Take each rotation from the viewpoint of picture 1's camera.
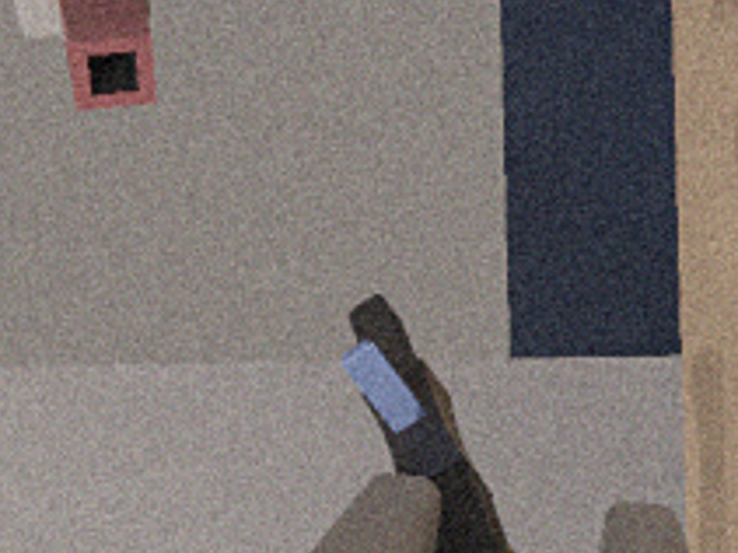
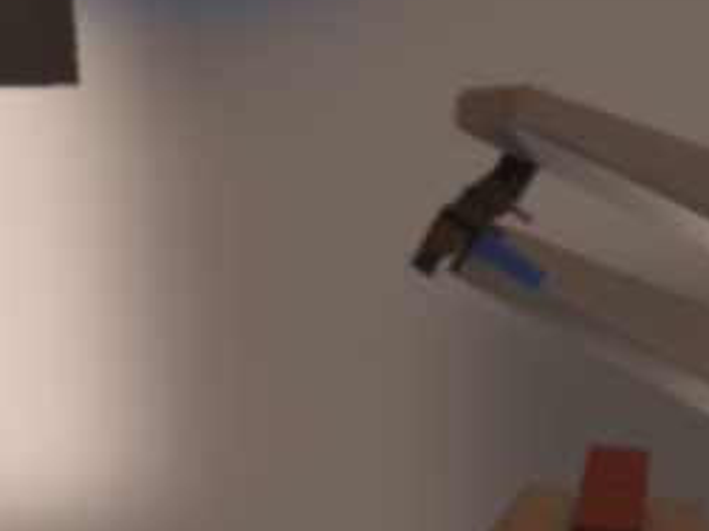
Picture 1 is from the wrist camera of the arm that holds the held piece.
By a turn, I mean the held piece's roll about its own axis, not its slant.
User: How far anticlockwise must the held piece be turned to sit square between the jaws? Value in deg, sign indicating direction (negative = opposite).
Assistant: -30
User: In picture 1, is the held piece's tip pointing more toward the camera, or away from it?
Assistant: away
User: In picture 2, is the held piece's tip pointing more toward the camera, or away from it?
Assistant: toward
